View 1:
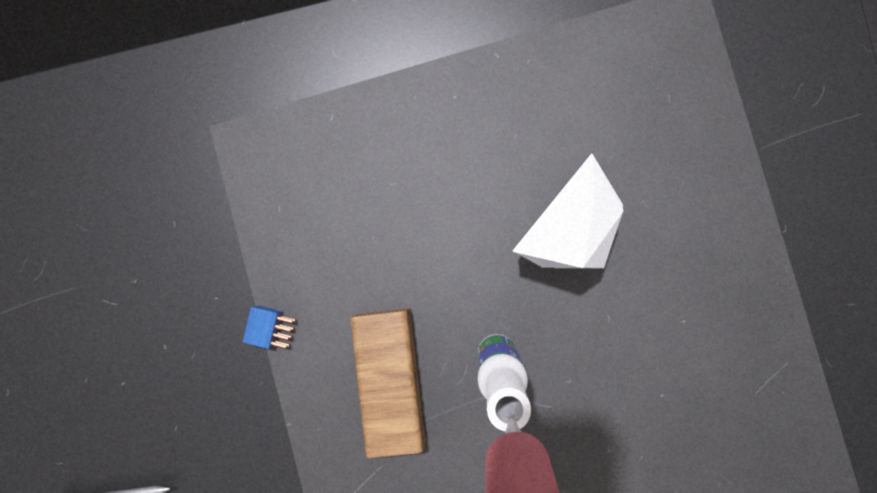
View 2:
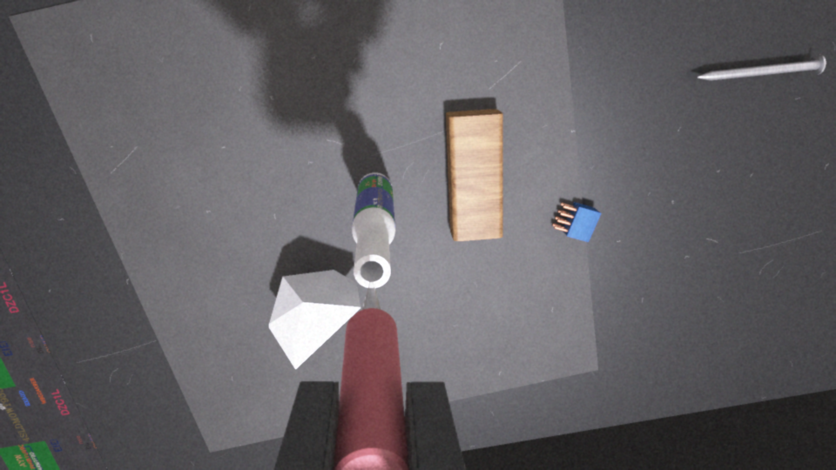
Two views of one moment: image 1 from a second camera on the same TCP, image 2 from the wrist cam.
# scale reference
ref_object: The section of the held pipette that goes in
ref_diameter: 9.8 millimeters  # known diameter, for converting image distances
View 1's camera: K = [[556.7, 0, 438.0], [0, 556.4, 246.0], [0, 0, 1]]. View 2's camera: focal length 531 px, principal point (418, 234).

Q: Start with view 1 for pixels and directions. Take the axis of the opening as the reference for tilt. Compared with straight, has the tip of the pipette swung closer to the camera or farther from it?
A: closer
